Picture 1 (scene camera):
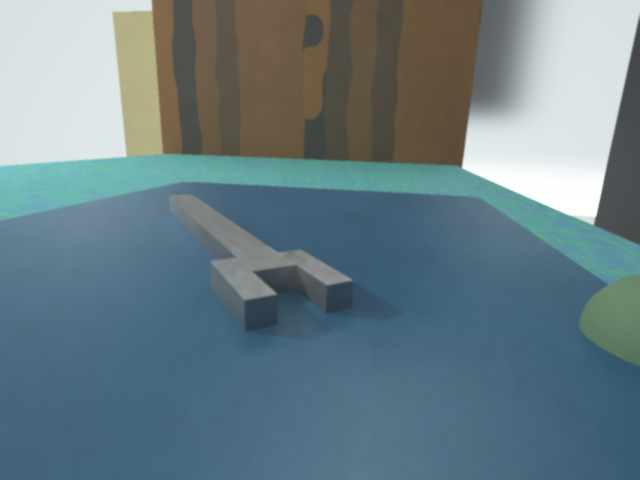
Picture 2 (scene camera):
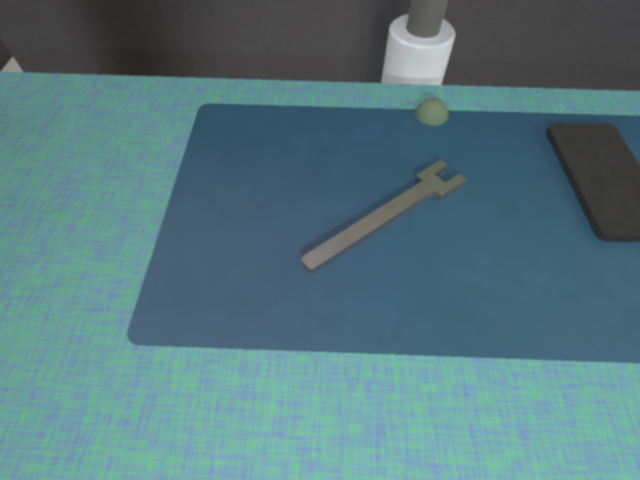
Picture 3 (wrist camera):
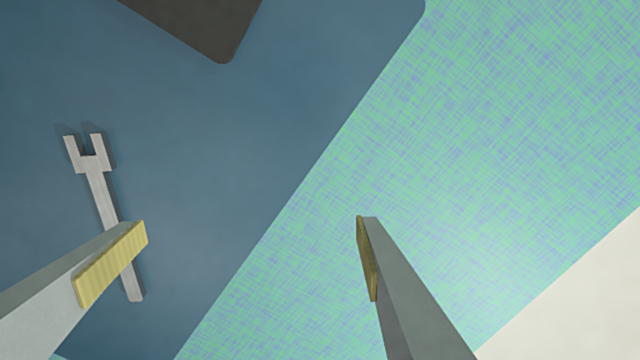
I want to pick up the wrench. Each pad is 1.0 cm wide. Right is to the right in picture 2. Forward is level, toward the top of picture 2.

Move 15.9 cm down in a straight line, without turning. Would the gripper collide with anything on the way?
No
